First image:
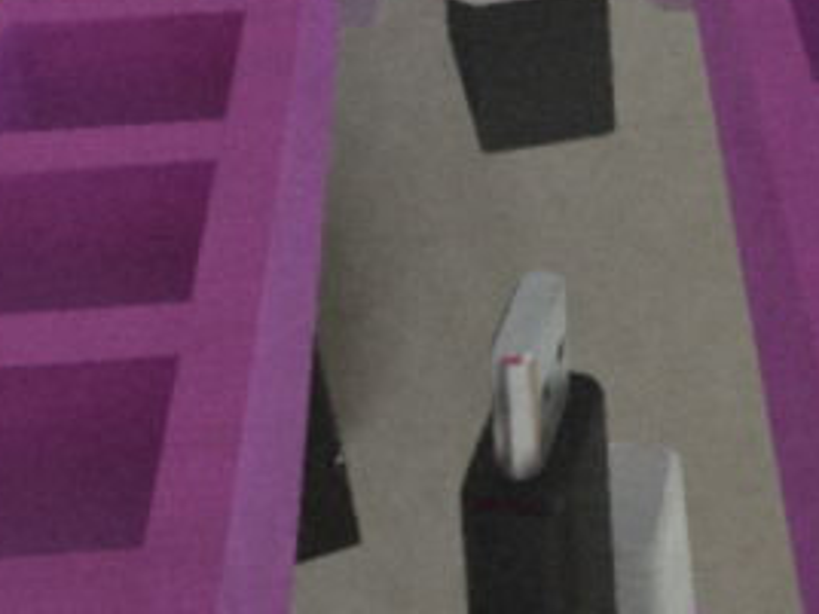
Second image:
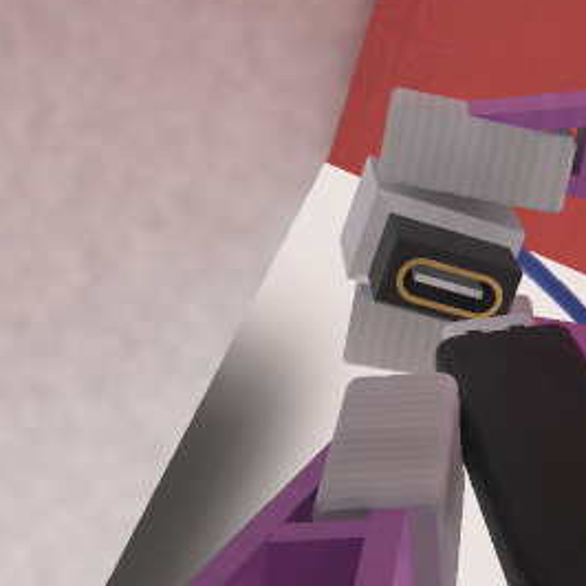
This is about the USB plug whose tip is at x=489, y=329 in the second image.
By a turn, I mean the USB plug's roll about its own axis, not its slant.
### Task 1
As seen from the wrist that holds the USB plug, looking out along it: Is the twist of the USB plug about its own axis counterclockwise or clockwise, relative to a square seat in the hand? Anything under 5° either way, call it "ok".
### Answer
ok
